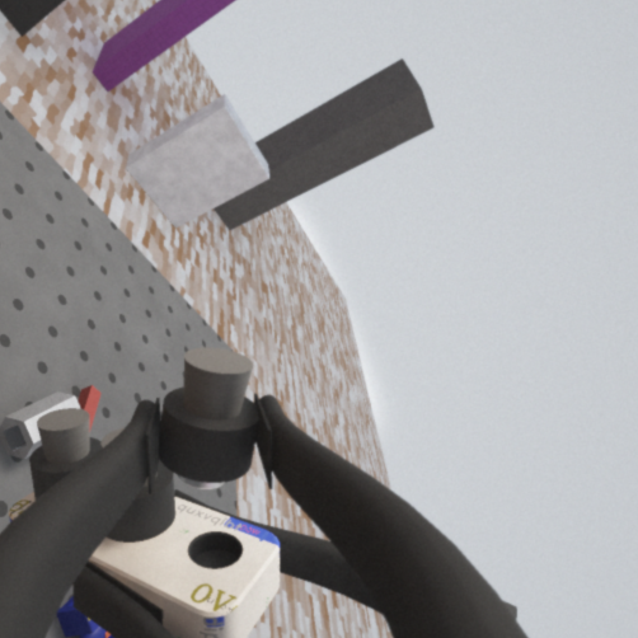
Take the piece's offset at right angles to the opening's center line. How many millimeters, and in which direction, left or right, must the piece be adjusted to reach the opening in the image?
3.3 mm, right
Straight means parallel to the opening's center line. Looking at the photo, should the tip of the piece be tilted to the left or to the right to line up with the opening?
To the right.
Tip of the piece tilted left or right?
Left
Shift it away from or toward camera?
Away
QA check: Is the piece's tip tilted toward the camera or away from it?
The tip is tilted 2.3° away from the camera.
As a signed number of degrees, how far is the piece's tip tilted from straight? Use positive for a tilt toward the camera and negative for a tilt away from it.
-2.3°
